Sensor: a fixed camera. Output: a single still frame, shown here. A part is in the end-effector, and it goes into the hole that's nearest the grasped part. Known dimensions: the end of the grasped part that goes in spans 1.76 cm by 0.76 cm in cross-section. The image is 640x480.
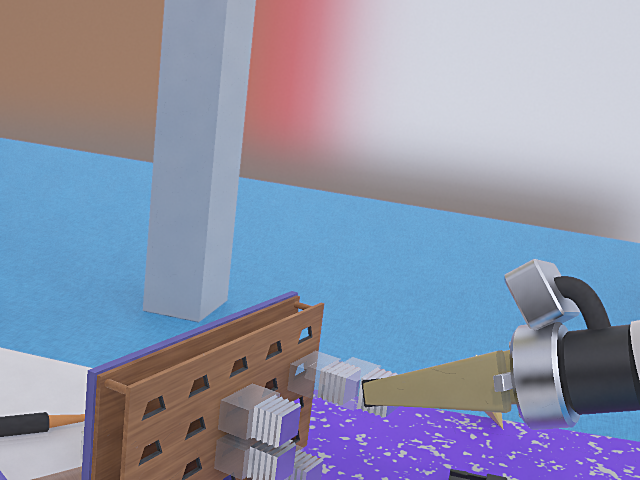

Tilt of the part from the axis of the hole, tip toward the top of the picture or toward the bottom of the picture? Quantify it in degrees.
Down, 0.4 degrees
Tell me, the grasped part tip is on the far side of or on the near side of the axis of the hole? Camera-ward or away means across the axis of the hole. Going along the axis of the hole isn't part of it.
Far side
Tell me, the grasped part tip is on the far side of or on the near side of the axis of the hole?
Far side
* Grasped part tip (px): [310, 369]
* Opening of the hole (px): [274, 349]
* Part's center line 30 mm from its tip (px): [348, 381]
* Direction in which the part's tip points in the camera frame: [-0.87, -0.21, 0.45]
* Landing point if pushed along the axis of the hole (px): [277, 358]
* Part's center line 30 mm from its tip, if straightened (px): [348, 381]
